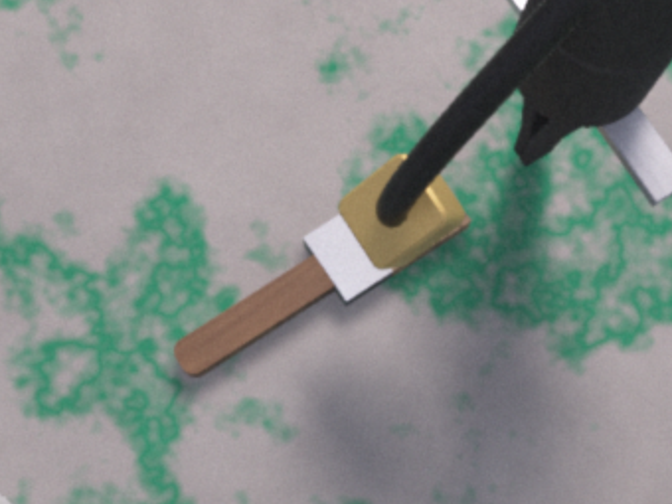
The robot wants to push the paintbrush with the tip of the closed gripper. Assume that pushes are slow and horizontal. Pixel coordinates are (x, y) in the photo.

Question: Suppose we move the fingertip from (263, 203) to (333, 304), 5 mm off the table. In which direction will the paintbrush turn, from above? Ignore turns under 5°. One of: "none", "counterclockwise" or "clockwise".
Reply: counterclockwise
